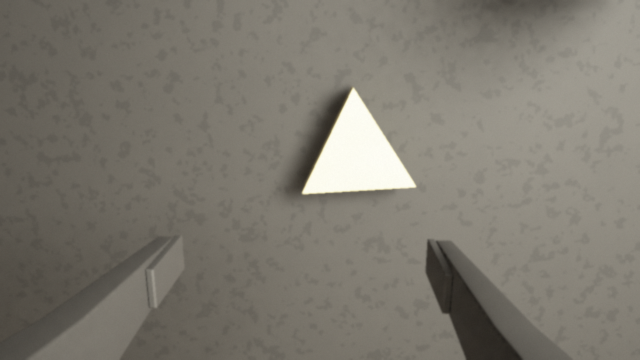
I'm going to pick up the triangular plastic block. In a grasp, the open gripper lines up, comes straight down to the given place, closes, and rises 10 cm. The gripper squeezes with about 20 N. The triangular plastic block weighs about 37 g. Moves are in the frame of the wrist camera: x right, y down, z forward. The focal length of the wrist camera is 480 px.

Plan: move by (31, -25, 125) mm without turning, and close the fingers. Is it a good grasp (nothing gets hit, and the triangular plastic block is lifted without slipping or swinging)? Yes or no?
Yes
